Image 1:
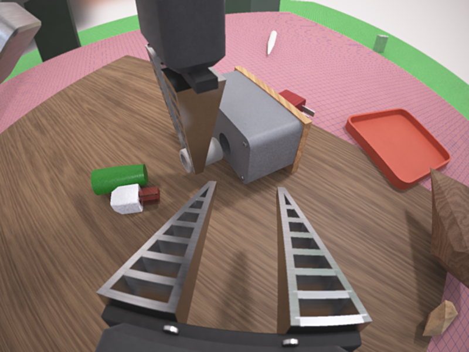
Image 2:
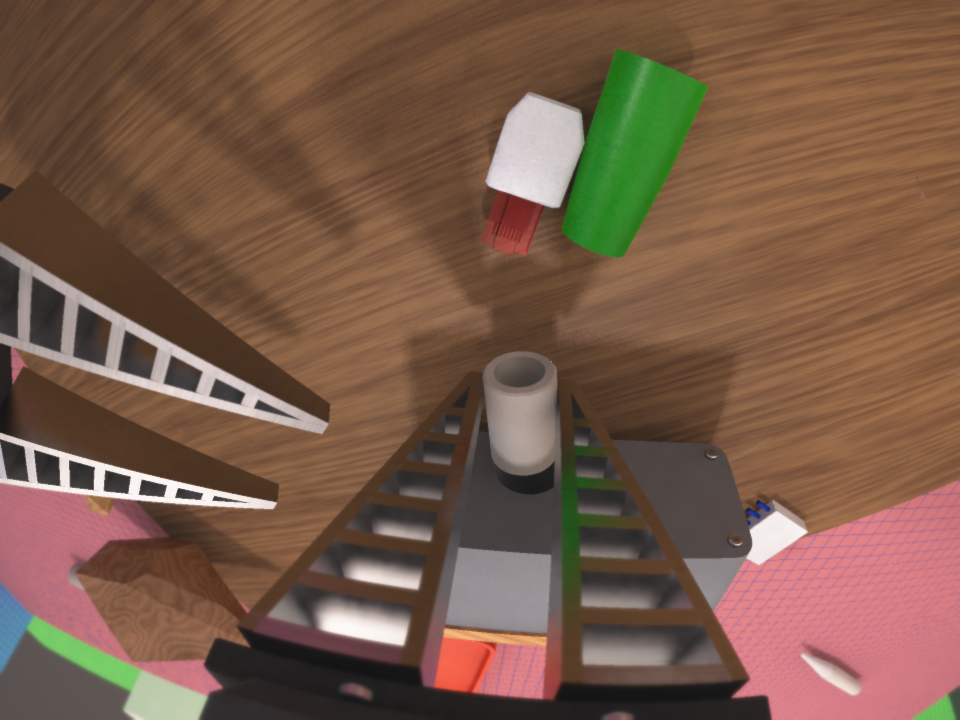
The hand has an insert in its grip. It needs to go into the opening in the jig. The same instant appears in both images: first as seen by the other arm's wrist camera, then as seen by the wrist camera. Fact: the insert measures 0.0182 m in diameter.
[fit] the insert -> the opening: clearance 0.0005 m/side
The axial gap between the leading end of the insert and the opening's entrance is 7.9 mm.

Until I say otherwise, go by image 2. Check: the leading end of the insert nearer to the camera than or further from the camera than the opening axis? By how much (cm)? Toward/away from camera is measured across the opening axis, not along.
0.1 cm nearer
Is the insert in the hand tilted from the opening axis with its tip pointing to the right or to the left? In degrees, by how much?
5° right
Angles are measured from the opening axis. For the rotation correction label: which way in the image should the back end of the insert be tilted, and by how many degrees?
Right, 5°
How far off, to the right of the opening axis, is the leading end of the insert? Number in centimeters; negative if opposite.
-0.2
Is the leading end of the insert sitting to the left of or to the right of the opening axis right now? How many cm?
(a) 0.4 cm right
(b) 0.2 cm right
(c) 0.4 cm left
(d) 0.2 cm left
d
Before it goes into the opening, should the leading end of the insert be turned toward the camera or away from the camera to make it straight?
toward
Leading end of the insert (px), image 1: (216,148)
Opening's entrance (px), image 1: (224,144)
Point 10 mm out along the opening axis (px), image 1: (213,148)
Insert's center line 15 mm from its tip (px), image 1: (199,155)
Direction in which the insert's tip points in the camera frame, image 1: [0.84, -0.40, 0.37]
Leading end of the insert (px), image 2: (524,451)
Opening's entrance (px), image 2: (528,469)
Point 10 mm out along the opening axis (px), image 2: (530,444)
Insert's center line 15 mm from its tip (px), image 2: (521,410)
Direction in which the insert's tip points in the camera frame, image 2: [0.09, 0.81, 0.57]
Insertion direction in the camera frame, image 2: [0.01, 0.83, 0.56]
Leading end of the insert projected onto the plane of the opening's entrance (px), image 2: (522,470)
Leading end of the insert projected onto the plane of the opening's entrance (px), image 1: (225,145)
